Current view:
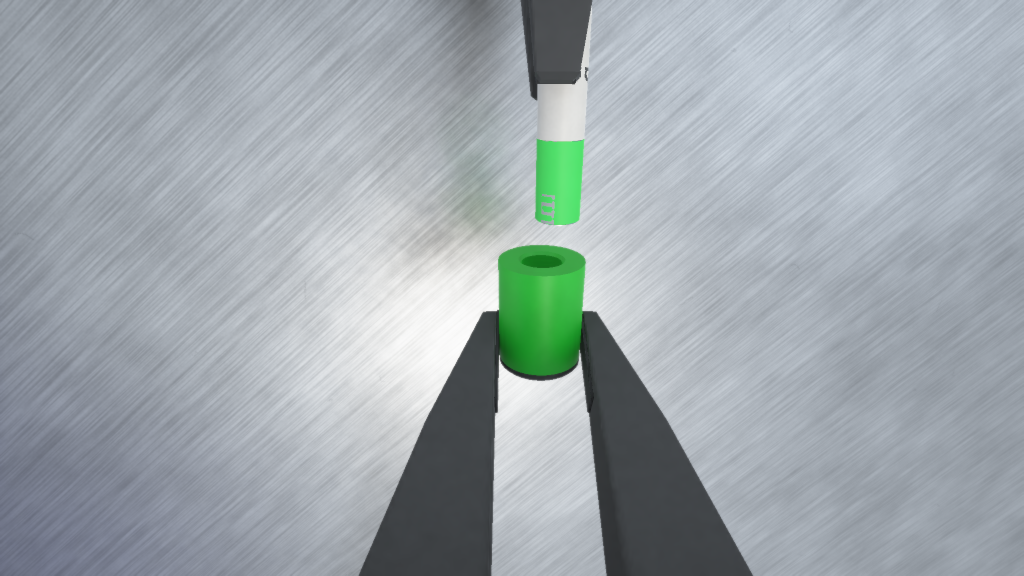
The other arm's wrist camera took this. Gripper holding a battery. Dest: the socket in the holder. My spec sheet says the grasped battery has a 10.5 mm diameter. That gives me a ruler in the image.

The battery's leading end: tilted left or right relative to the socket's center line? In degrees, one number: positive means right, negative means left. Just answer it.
0.1
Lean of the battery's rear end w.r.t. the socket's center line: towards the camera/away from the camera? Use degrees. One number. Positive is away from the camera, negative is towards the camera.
0.0
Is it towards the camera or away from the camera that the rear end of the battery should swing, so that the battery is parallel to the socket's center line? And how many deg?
0.0°
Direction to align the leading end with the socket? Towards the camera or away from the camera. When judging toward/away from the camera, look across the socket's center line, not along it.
Away
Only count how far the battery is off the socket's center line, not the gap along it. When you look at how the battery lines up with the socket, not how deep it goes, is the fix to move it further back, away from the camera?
Yes
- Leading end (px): (557, 219)
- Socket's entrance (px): (541, 259)
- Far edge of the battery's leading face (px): (557, 213)
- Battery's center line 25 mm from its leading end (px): (561, 107)
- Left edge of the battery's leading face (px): (536, 219)
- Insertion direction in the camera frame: [0.00, 0.91, 0.41]
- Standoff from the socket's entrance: 14.5 mm
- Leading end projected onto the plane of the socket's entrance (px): (554, 275)
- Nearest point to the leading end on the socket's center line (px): (543, 207)
